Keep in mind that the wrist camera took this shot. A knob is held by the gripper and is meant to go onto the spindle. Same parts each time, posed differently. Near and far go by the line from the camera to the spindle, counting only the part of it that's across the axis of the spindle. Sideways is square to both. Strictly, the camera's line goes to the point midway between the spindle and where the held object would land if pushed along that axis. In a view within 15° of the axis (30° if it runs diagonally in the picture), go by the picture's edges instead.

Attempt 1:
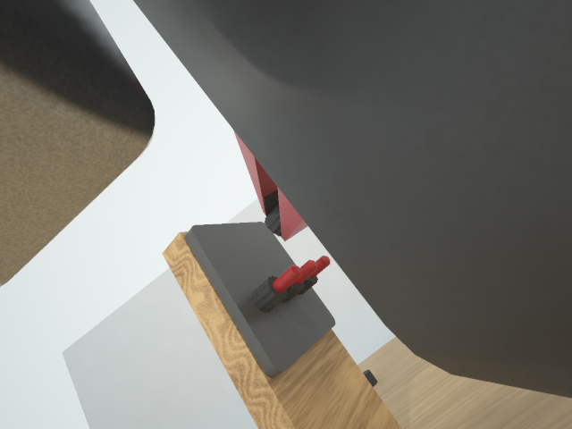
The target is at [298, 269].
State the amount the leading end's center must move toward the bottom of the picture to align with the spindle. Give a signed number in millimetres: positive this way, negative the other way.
26.0
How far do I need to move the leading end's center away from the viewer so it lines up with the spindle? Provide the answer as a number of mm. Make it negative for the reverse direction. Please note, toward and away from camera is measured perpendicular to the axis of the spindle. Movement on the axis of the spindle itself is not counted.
-9.3
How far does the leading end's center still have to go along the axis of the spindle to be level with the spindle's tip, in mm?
2.3 mm

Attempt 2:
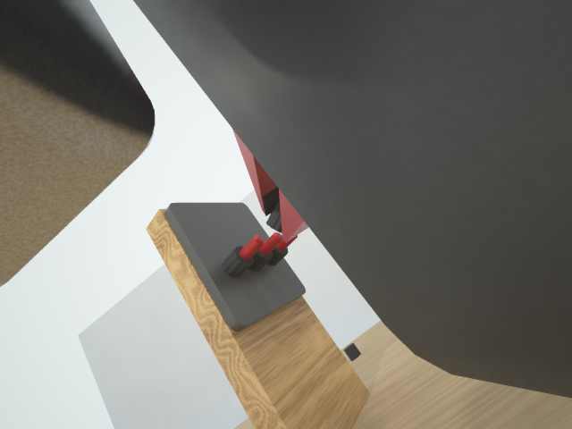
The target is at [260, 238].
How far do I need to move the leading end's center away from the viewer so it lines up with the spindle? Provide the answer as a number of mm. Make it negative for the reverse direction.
7.2
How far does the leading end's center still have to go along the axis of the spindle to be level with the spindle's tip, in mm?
16.8 mm

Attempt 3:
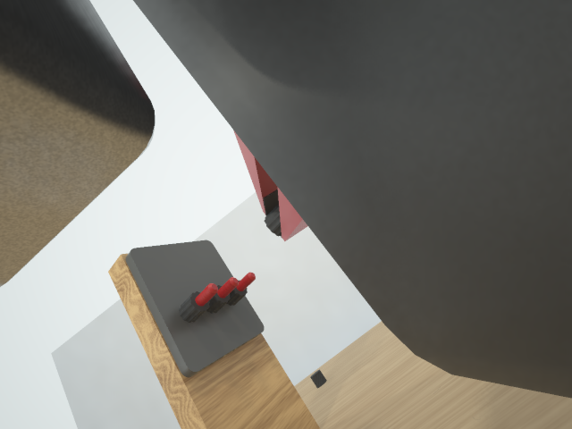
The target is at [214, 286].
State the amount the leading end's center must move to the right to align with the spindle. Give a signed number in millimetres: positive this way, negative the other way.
0.0
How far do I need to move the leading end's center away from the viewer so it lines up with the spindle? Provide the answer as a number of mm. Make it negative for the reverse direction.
0.0
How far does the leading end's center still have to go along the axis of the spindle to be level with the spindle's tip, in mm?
61.4 mm

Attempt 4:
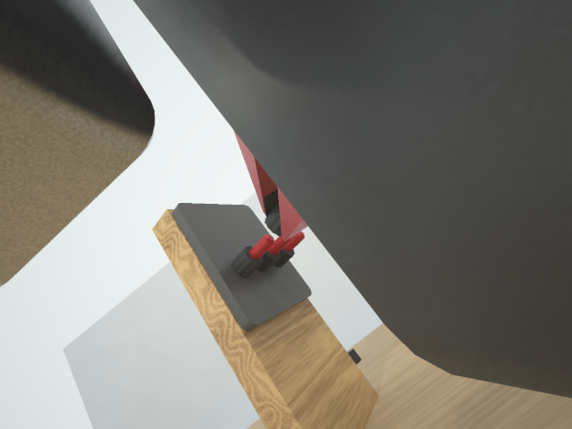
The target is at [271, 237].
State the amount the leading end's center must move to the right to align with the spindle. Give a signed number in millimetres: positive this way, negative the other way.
2.6
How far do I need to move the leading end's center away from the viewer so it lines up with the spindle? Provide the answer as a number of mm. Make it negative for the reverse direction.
8.5
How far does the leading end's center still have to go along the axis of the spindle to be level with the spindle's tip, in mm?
10.7 mm

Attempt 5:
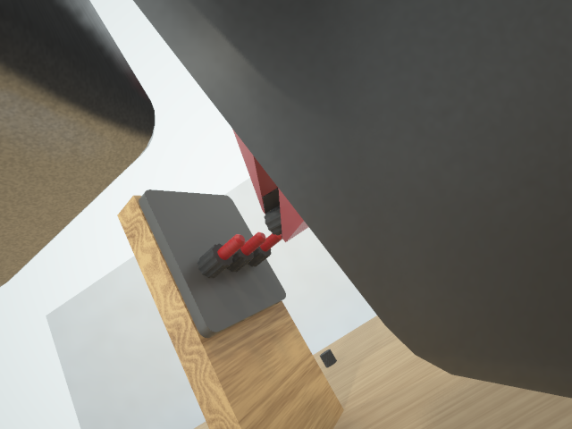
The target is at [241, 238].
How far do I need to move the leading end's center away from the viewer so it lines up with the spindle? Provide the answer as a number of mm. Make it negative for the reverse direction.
-11.6
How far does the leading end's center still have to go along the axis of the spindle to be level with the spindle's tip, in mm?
14.8 mm

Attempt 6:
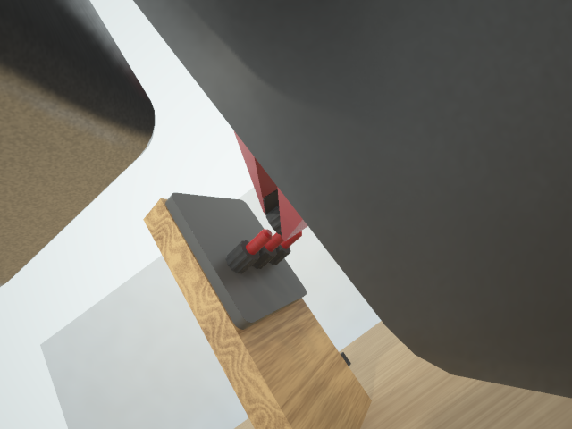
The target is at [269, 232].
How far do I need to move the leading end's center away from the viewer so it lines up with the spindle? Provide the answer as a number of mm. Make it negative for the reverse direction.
3.5
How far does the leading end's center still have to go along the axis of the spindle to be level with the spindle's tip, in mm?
7.0 mm

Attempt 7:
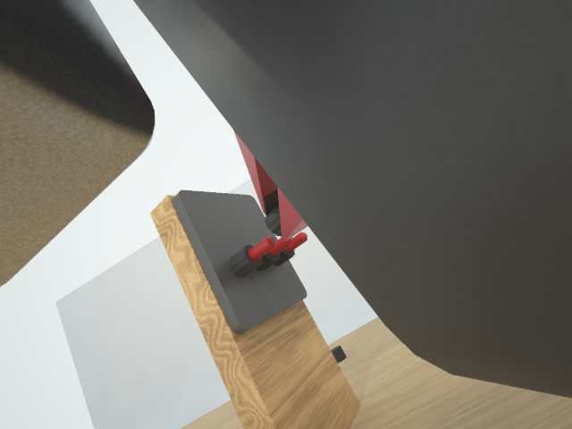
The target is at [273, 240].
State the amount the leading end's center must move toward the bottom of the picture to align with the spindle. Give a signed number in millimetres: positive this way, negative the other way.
5.9
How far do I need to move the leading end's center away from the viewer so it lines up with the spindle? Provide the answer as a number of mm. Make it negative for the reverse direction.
0.1
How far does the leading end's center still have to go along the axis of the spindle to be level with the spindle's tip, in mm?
6.2 mm
